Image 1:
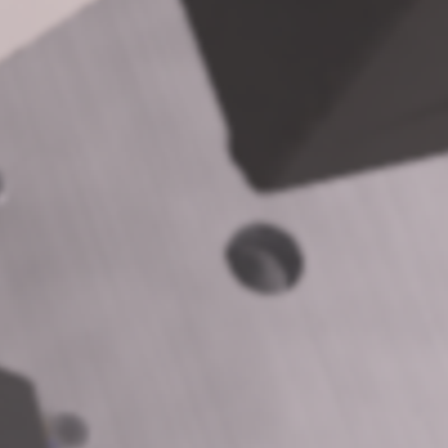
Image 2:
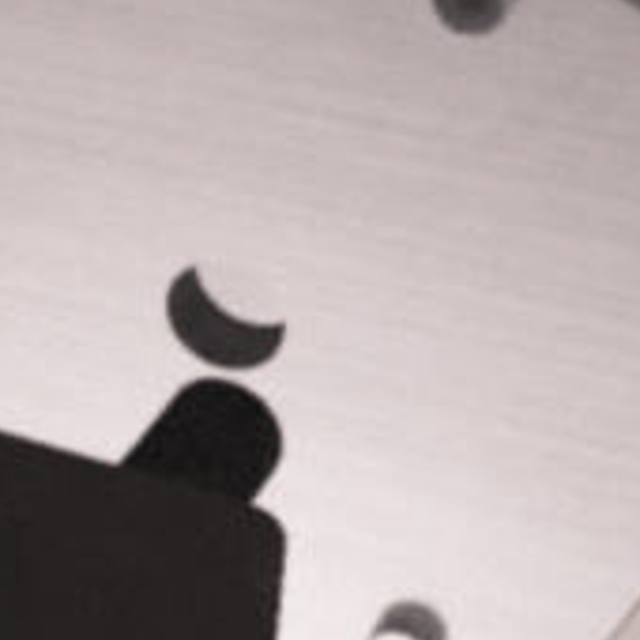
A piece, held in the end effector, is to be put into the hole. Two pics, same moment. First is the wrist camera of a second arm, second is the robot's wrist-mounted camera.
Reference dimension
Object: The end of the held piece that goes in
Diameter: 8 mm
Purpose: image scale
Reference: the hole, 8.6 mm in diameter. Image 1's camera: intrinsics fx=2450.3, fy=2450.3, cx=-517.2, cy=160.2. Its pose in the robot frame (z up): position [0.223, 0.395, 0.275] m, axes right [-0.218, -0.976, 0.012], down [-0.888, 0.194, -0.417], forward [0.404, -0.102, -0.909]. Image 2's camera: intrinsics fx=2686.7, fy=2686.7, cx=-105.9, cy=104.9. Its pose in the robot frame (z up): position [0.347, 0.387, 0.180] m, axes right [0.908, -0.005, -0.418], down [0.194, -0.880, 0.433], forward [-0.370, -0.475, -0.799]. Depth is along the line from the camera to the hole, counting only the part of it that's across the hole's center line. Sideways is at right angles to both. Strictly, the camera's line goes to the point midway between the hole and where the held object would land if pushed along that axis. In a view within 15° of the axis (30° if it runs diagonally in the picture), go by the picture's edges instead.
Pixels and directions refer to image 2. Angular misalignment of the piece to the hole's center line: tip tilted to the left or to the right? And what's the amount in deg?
4° right
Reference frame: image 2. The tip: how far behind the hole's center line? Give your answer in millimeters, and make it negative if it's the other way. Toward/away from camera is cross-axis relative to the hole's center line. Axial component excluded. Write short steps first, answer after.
Image 2: tip at (226, 431), hole at (224, 316)
Image 1: tip at (263, 147), hole at (264, 258)
Let g be the gap along the axis, d the offset away from image 2's camera, and s the offset to the right in image 2
s ≈ 4.0 mm
In image 2 it looks 5.9 mm out along the axis: 0.59 g + 0.81 d - 0.01 s = 5.9
In image 1 it looks -6.9 mm across the axis (right is positive): 0.86 d - 0.51 s = -6.9
Solving: g = 17.8 mm, d = -5.7 mm
=> -5.7
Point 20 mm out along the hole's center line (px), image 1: (324, 183)
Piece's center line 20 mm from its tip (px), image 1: (319, 71)
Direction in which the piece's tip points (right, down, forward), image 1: [0.03, 0.36, 0.93]
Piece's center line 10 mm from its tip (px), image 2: (163, 511)
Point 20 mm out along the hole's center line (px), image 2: (122, 475)
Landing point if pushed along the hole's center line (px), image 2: (312, 289)
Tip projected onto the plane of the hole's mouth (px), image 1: (213, 216)
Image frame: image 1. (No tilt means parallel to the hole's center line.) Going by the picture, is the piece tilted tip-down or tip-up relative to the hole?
tip-up
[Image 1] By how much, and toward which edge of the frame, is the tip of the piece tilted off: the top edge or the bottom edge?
4° toward the top edge
